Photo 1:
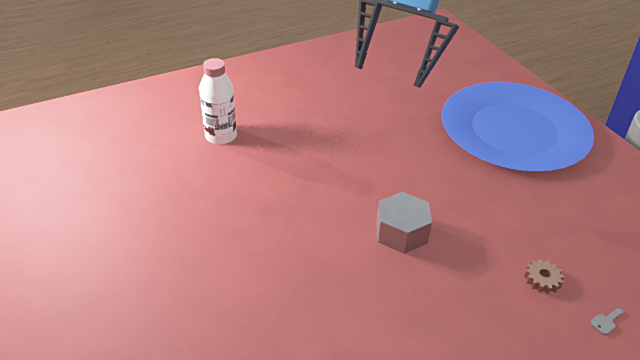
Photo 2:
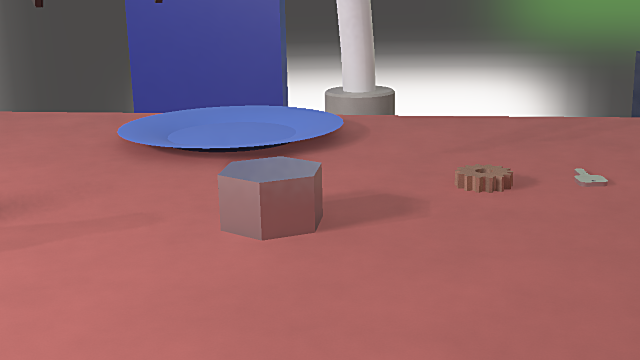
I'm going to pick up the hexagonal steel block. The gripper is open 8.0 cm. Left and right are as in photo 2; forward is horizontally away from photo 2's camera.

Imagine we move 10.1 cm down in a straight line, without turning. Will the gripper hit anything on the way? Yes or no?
No
